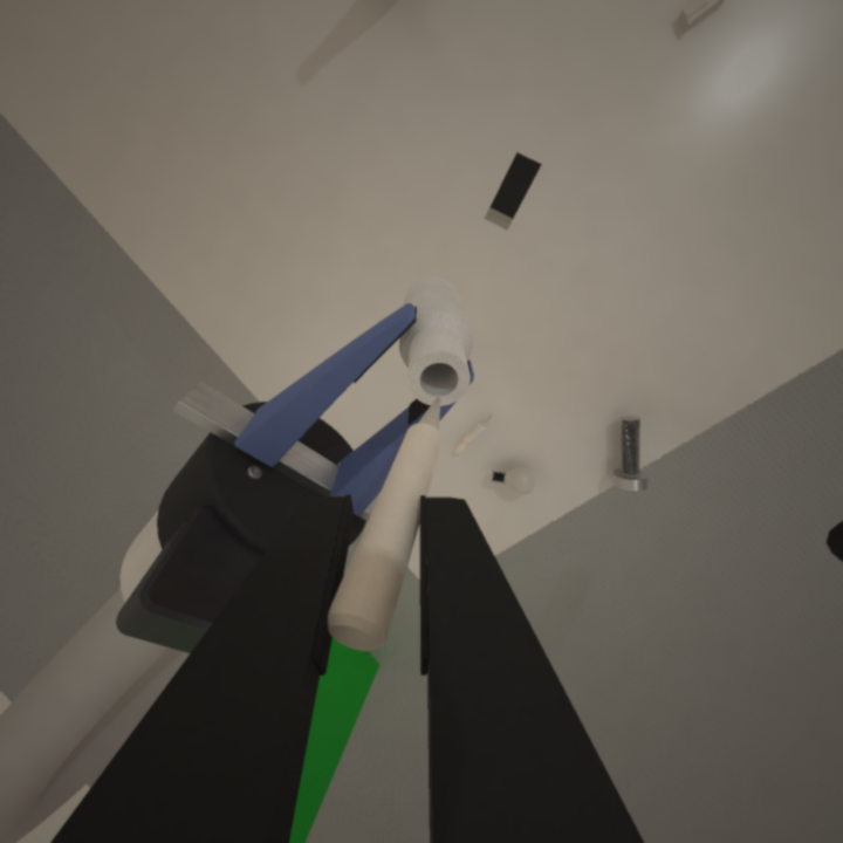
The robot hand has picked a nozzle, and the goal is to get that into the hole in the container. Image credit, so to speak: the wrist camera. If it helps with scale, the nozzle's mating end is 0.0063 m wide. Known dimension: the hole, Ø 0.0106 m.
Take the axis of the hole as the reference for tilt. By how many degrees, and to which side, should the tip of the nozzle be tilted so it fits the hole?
13° to the left
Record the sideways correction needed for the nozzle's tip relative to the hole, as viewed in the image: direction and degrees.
Left, 13°
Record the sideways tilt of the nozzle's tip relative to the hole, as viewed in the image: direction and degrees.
Right, 13°
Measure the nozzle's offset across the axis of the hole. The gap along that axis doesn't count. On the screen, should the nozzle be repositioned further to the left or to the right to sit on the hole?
It should be repositioned further to the right.
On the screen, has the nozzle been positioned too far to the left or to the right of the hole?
It has been positioned too far to the left.
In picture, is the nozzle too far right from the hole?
No
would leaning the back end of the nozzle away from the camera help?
yes
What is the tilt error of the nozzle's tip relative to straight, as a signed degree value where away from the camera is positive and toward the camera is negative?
+3°
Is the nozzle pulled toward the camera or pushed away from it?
pushed
